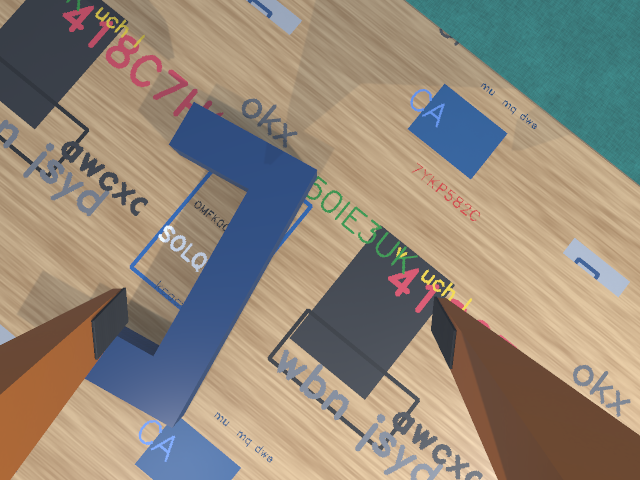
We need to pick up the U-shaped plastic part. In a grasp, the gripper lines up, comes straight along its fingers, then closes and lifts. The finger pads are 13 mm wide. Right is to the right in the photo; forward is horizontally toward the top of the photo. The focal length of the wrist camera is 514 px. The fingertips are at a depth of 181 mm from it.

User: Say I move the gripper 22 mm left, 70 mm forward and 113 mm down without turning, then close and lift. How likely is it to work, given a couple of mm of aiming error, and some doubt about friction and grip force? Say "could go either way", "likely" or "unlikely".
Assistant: could go either way

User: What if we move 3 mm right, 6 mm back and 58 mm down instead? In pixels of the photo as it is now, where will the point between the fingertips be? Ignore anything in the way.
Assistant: (294, 312)

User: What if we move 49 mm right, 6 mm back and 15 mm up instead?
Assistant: (430, 330)
